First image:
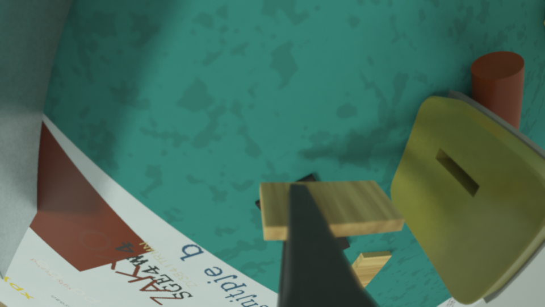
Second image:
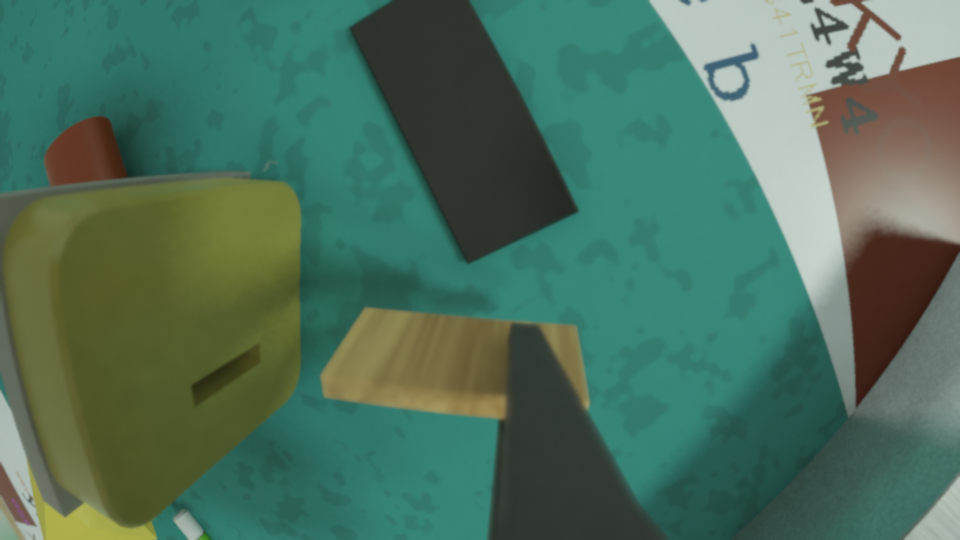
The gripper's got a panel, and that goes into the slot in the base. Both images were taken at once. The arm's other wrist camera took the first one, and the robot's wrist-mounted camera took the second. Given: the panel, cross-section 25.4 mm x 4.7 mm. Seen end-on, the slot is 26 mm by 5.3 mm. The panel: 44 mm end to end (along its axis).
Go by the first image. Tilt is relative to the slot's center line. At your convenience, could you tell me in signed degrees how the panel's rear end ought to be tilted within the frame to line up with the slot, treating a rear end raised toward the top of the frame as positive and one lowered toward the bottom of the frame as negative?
-1.6°

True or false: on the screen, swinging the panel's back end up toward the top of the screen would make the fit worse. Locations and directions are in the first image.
True

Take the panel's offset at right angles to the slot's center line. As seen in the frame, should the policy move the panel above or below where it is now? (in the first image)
Above

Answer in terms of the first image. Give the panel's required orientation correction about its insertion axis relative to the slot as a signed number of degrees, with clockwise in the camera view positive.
9.5°

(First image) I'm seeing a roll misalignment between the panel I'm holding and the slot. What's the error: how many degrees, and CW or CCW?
9.5° CCW

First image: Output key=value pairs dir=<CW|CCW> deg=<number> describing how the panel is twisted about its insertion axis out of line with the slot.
dir=CCW deg=9.5

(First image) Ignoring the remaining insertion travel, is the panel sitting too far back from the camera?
Yes.

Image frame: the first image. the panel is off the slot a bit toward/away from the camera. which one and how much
away, 8.3 mm

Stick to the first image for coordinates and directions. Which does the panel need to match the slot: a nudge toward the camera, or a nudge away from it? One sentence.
It needs a nudge toward the camera.

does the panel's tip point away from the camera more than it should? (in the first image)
no

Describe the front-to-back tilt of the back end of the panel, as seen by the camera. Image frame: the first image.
Leaning away from the camera

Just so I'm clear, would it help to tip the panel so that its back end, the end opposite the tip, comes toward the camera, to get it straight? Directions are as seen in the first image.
Yes
